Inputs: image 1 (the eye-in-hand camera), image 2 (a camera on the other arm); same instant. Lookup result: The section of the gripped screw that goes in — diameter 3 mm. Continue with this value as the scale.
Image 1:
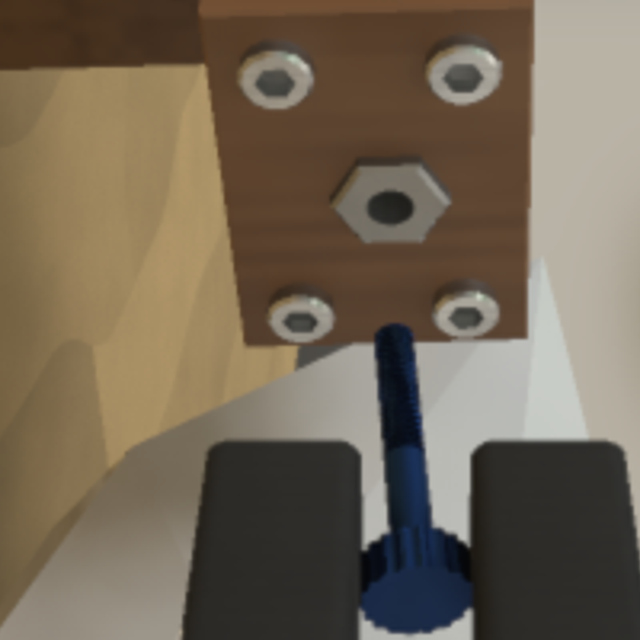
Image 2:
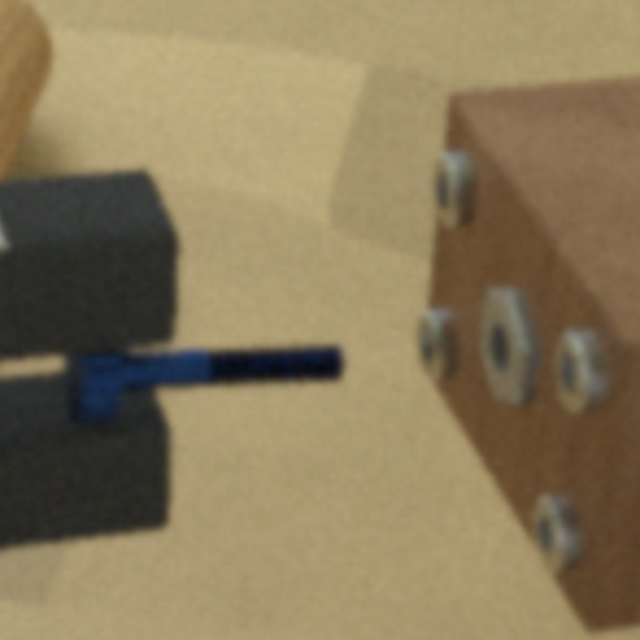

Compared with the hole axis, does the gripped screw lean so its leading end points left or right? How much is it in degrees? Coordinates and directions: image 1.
4 degrees left
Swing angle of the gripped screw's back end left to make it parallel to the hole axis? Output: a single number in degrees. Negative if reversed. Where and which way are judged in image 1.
4
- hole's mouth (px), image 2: [499, 348]
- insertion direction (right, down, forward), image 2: [0.95, -0.14, 0.26]
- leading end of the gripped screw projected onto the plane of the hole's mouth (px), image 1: [393, 207]
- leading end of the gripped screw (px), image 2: [339, 363]
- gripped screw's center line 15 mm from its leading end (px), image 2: [145, 370]
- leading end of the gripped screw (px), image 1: [393, 335]
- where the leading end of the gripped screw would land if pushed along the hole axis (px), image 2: [499, 344]
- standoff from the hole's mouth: 12.8 mm
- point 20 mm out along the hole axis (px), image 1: [389, 421]
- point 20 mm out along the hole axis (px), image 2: [247, 377]
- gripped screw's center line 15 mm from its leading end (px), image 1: [410, 521]
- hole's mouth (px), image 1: [390, 208]
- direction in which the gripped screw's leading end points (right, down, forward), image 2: [0.95, -0.07, 0.29]
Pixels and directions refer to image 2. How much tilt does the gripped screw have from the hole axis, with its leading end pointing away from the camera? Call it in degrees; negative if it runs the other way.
2
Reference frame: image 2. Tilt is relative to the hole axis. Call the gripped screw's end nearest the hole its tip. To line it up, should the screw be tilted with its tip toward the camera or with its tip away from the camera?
Tilt it 2° with its tip toward the camera.
